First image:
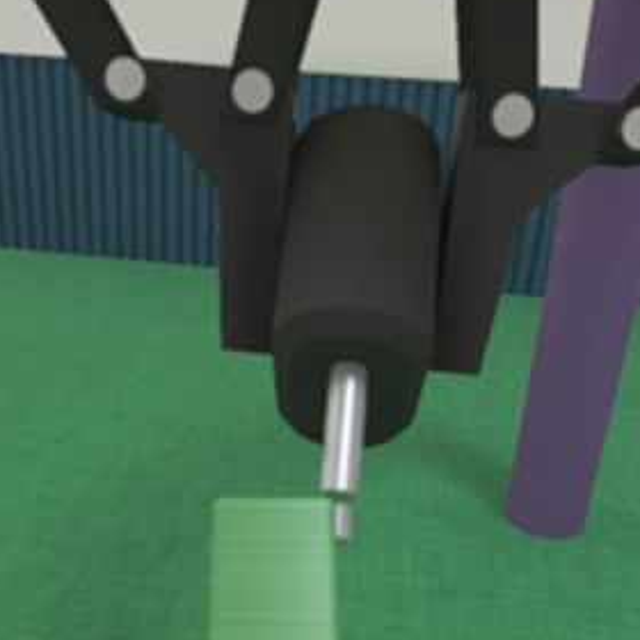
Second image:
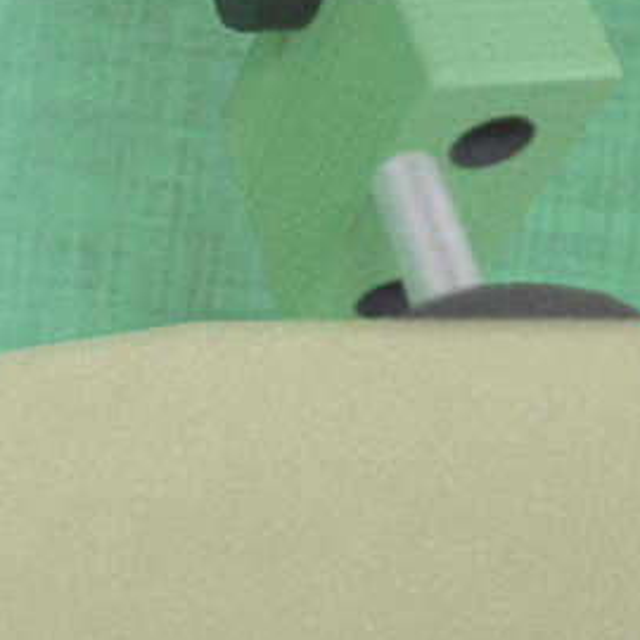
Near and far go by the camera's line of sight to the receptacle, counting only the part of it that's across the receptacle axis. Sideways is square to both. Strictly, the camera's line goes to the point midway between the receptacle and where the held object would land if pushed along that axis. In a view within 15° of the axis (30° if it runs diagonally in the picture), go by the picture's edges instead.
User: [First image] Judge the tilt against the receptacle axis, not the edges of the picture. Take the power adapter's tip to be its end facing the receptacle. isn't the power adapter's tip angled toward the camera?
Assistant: no
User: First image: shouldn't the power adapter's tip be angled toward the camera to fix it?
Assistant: yes
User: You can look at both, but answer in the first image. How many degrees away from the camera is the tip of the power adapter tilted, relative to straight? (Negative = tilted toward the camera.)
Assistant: 8.5°
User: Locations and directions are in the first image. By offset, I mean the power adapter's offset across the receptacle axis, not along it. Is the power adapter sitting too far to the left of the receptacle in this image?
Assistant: No
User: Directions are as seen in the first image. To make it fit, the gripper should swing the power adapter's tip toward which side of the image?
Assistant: Right
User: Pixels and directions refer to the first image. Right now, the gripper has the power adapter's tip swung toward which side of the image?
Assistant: Left
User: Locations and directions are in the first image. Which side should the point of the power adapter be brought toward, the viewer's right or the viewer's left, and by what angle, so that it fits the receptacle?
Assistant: The viewer's right, 6.3°
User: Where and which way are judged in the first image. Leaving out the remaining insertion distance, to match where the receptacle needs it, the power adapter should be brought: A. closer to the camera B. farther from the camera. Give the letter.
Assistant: B
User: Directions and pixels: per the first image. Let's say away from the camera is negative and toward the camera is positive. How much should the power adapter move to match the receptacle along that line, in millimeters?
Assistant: -0.7 mm
